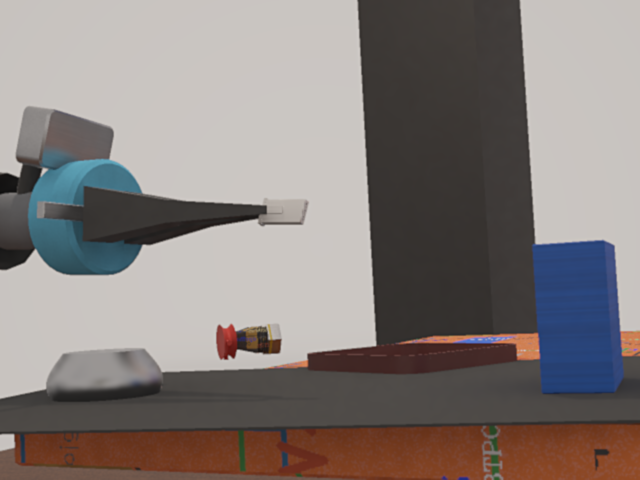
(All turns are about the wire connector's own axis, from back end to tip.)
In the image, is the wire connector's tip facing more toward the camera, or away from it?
Toward

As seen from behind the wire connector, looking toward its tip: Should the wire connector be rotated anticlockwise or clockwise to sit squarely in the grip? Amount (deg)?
Clockwise, 21°
